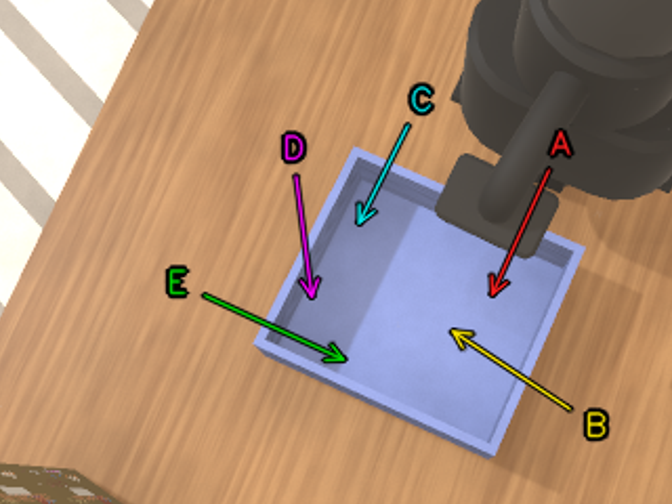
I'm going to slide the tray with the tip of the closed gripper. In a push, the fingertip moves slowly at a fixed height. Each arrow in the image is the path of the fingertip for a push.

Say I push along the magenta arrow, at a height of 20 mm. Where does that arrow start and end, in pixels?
From (296, 176) to (311, 296)

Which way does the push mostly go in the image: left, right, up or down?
down

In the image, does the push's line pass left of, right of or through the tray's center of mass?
Left of it

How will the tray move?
It slides, and turns counterclockwise by about 15° (seen from above).
